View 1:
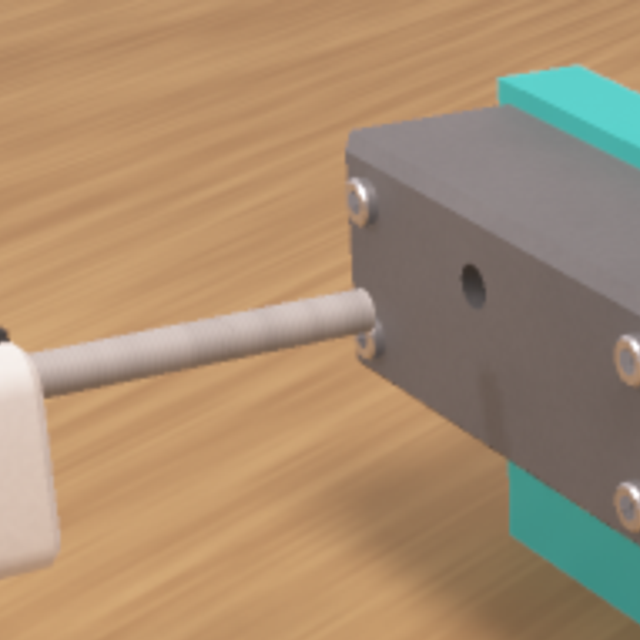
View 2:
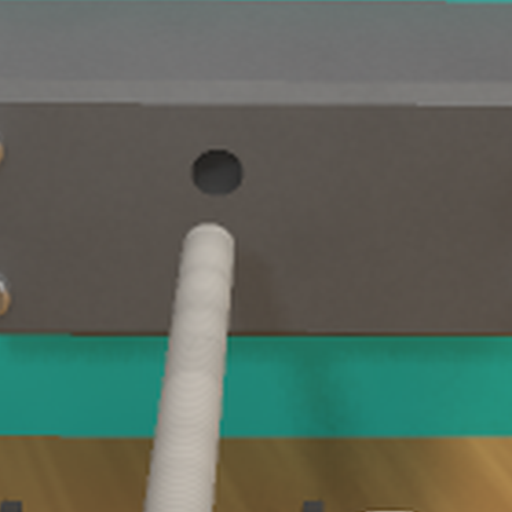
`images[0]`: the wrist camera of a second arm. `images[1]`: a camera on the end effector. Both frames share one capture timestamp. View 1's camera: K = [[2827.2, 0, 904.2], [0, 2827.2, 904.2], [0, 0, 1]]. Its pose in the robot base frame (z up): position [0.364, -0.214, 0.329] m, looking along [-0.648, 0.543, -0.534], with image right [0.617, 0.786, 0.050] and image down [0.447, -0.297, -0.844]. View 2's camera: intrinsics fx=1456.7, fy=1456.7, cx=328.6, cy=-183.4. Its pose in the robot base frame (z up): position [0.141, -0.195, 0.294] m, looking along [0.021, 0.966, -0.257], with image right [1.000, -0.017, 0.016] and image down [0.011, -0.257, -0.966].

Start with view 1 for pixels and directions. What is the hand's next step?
It's lined up and straight, so guide it straight in.
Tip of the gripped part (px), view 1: (364, 310)
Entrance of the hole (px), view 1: (473, 287)
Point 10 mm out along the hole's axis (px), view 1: (381, 305)
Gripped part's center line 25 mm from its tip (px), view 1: (117, 360)
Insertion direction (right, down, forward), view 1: [0.79, -0.30, 0.54]
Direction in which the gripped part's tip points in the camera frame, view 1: [0.79, -0.29, 0.54]
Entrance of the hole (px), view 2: (217, 172)
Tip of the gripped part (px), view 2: (208, 247)
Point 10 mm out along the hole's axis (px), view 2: (210, 234)
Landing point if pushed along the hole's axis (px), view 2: (217, 173)
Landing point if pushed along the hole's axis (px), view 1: (473, 288)
